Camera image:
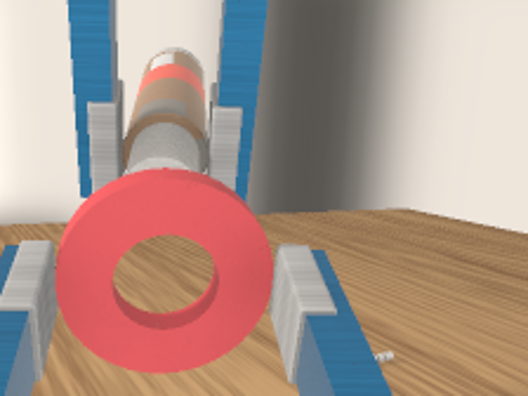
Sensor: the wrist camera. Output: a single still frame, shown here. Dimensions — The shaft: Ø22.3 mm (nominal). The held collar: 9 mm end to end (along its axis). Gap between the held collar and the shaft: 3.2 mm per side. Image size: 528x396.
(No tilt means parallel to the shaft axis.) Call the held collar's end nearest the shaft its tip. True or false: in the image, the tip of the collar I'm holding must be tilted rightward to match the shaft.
True

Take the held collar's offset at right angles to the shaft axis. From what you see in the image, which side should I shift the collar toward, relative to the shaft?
The left

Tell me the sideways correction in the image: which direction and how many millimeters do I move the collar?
Left, 2.5 mm

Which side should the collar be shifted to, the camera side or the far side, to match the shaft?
The camera side, 16.5 mm.

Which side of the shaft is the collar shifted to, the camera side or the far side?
The far side, 16.5 mm.

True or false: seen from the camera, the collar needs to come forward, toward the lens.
True
